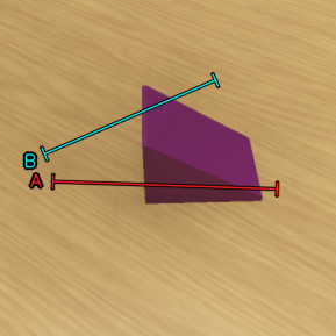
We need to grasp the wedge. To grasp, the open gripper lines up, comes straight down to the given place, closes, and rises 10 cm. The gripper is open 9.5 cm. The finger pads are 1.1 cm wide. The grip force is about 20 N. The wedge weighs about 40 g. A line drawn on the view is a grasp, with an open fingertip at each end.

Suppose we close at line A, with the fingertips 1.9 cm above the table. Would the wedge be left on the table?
Yes.
